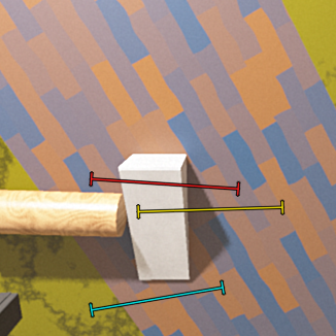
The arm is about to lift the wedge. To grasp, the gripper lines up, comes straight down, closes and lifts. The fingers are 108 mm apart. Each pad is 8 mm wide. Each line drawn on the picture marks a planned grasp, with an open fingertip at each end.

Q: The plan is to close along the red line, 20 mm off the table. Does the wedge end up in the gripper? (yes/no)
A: yes
